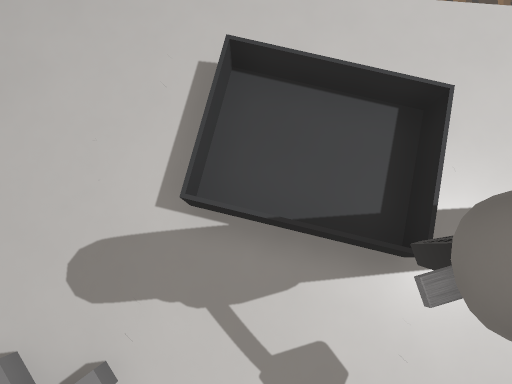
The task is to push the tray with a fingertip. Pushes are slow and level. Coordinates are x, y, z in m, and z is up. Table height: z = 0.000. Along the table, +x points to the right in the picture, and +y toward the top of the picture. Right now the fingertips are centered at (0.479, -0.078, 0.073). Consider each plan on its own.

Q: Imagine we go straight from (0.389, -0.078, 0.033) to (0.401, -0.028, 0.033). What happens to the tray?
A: It slides along with almost no turn.

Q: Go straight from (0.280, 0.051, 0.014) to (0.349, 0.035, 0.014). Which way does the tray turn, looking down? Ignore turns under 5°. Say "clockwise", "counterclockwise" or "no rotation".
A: no rotation

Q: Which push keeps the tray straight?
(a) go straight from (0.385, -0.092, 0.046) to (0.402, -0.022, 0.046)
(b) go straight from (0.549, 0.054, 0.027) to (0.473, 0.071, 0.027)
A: (a)

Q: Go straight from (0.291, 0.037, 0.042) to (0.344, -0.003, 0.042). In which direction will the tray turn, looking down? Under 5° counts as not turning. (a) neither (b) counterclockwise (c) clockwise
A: b

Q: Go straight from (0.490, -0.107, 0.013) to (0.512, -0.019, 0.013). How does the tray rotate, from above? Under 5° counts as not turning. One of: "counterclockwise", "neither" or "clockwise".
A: counterclockwise

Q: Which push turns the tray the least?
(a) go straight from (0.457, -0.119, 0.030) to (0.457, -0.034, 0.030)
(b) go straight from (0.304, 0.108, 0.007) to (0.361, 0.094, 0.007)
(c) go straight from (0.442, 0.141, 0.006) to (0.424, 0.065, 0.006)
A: (c)
